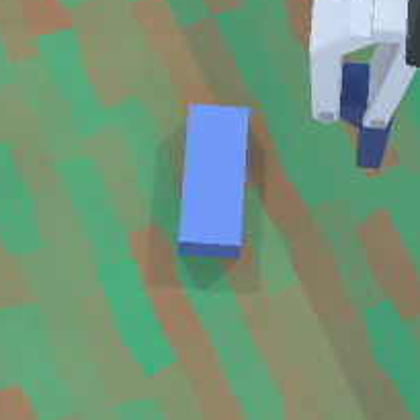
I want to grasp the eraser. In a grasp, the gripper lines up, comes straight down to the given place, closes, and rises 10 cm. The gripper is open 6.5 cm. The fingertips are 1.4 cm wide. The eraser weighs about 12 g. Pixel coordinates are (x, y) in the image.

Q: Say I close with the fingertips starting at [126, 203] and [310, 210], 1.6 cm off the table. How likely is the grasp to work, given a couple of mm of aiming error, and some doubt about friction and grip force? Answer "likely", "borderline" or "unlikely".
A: unlikely
